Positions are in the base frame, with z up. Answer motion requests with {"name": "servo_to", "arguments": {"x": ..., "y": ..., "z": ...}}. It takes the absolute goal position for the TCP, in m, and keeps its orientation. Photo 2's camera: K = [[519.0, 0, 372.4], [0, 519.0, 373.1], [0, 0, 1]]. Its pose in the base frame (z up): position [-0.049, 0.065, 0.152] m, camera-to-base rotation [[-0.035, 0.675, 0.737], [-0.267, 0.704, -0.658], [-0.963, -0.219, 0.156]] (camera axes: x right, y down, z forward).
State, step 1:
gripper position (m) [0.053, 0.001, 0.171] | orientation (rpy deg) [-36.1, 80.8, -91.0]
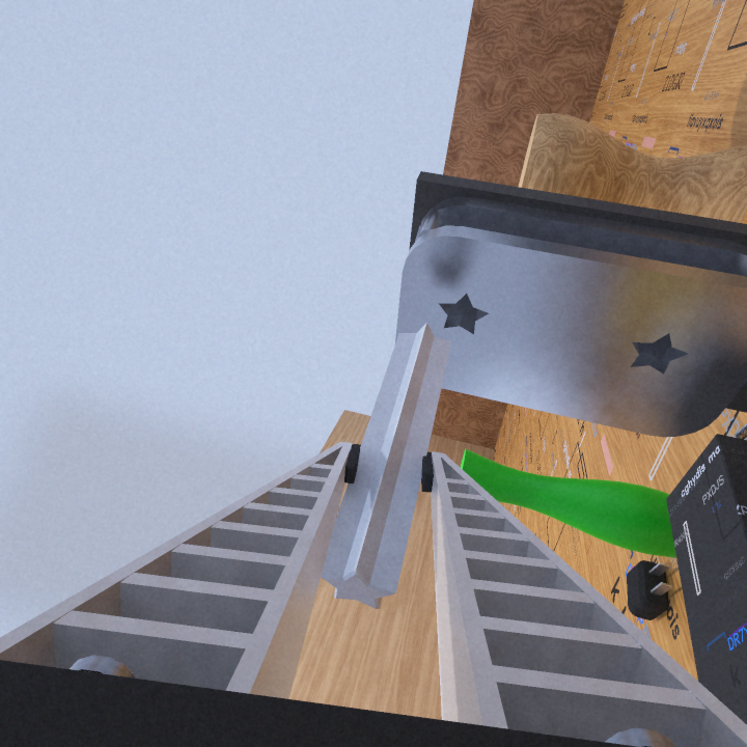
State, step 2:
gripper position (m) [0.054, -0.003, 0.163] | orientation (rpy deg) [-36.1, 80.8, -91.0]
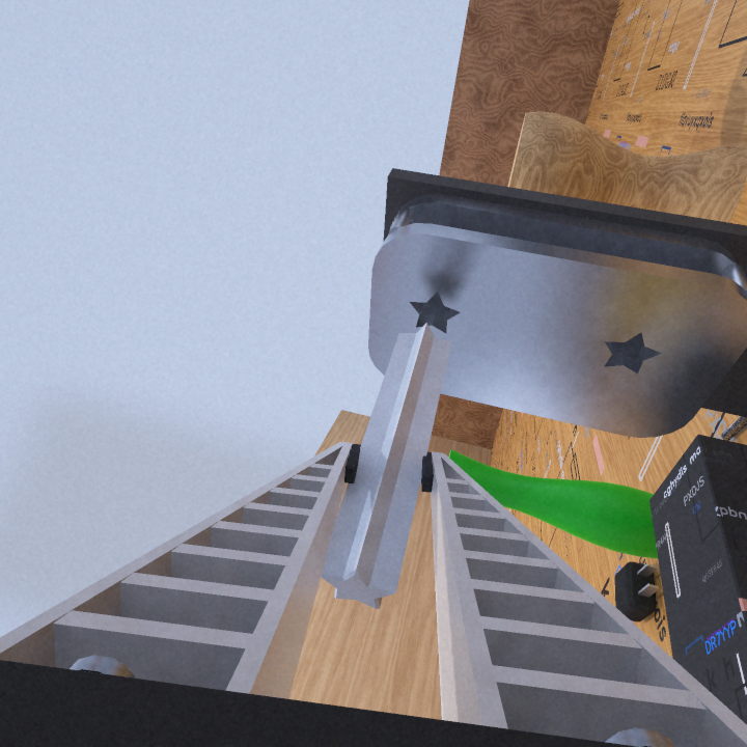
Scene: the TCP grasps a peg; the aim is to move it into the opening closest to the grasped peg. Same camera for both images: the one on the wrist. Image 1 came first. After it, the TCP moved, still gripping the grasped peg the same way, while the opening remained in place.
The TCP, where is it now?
[0.054, -0.003, 0.163]
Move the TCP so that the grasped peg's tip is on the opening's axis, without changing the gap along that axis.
{"name": "servo_to", "arguments": {"x": 0.054, "y": -0.003, "z": 0.163}}
